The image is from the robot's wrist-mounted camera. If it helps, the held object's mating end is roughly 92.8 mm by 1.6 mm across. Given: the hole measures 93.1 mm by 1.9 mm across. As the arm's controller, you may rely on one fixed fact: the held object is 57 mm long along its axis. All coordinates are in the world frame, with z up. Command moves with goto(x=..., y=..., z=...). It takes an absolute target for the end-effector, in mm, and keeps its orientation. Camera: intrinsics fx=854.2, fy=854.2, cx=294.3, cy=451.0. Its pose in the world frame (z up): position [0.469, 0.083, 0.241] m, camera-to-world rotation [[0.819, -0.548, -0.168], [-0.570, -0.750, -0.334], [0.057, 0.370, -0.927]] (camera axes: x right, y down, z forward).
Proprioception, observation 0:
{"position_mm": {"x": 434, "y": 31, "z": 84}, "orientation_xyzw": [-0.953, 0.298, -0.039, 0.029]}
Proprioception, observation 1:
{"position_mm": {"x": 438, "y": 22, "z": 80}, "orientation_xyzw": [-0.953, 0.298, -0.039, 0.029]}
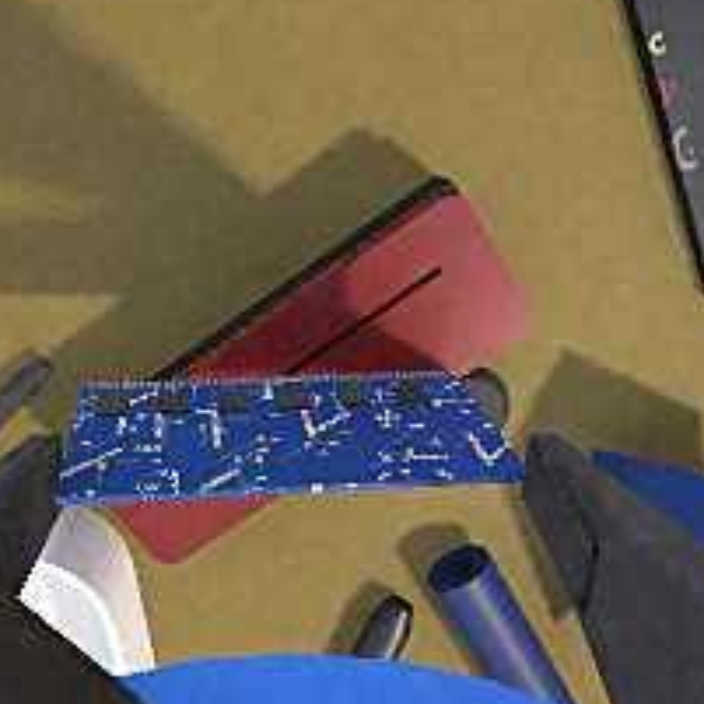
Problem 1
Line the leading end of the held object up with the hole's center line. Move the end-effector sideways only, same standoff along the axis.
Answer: goto(x=441, y=20, z=80)
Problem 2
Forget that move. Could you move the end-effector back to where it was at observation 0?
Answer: goto(x=434, y=31, z=84)
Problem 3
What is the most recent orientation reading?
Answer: [-0.953, 0.298, -0.039, 0.029]
